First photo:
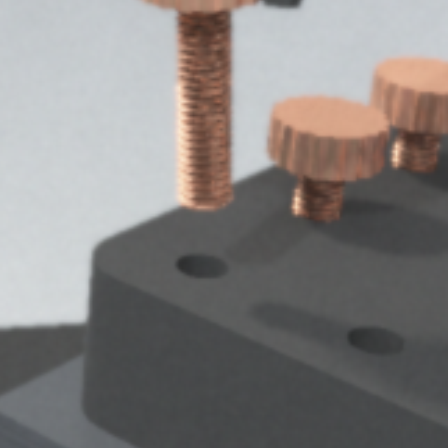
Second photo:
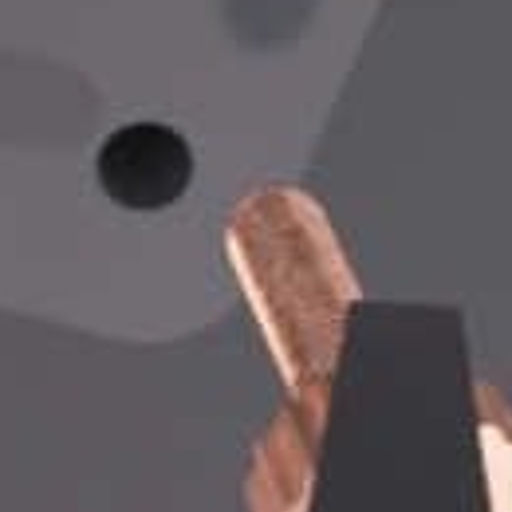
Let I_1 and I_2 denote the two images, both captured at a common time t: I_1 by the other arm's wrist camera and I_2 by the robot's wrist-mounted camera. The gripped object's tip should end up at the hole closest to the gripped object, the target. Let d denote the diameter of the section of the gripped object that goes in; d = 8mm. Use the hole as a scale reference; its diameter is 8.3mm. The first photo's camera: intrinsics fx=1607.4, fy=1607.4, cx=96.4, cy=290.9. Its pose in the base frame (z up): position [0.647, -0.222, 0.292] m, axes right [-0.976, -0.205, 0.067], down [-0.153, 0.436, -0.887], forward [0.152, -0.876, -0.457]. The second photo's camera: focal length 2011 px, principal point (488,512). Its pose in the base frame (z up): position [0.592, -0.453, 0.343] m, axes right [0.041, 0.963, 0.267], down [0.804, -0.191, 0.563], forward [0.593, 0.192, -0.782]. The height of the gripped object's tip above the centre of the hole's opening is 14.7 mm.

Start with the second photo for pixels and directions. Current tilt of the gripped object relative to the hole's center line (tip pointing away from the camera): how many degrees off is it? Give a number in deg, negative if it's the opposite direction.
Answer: -6
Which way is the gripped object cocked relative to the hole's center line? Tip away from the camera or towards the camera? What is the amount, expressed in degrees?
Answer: 6 deg towards
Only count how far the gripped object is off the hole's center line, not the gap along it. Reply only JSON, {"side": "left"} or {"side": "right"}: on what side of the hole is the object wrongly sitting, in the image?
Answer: {"side": "right"}
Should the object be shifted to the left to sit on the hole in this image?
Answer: Yes
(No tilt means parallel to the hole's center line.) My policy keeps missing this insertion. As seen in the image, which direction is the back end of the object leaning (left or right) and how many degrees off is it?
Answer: Right, 2 degrees
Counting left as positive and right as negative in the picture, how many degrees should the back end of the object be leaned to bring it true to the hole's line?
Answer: 2°
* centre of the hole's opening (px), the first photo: (202,266)
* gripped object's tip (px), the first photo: (205,199)
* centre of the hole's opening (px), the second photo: (145,167)
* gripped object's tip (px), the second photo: (273,227)
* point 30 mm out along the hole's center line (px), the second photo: (200,342)
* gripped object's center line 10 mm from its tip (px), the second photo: (304,296)
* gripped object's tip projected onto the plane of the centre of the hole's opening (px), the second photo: (241,149)
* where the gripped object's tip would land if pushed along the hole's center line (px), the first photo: (195,290)
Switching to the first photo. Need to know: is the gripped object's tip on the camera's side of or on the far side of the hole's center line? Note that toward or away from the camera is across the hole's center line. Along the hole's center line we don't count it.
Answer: camera's side
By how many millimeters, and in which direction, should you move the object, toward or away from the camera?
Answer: 8.4 mm away from the camera
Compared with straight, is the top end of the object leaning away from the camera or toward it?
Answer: Toward
